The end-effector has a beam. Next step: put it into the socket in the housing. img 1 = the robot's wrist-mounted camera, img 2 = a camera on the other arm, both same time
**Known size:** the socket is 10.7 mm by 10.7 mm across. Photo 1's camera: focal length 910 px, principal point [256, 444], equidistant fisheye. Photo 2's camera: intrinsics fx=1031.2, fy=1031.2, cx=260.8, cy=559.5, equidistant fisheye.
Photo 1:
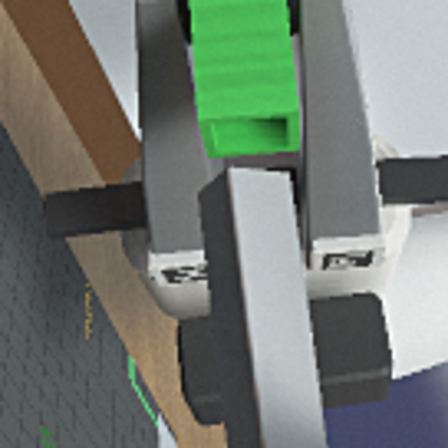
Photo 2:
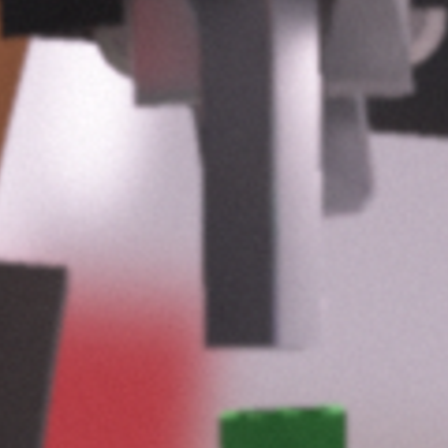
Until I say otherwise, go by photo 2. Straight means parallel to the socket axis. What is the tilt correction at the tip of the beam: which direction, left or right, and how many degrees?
Right, 2°
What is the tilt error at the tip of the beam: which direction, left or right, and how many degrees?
Left, 2°
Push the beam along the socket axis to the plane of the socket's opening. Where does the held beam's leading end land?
[267, 411]
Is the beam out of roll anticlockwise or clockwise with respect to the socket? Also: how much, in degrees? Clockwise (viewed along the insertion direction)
Clockwise, 32°
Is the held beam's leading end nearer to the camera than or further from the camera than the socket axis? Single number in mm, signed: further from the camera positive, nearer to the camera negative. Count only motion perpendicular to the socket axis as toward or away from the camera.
-0.5
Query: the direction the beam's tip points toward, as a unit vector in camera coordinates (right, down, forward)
[0.01, 0.98, 0.19]
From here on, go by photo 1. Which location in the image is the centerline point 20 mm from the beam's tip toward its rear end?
[260, 320]
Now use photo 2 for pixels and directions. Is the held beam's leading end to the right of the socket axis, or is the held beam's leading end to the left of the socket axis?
Left
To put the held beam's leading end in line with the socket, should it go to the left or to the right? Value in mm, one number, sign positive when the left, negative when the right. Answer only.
-1.7
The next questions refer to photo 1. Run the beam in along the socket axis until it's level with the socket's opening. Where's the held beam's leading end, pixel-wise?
[239, 138]
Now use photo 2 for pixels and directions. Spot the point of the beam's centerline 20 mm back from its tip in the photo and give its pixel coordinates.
[261, 172]
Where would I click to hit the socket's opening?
[282, 410]
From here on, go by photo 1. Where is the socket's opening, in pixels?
[250, 135]
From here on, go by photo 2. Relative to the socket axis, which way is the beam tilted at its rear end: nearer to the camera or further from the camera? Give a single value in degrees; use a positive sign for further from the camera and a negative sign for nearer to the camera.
0
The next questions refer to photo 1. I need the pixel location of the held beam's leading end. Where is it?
[243, 183]
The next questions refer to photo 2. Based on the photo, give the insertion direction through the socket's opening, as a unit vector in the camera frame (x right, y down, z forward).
[0.05, 0.98, 0.20]
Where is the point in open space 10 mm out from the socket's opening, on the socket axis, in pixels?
[277, 322]
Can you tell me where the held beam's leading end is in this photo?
[263, 348]
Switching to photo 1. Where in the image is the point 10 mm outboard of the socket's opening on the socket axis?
[256, 200]
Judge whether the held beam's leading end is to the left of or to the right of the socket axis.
Left
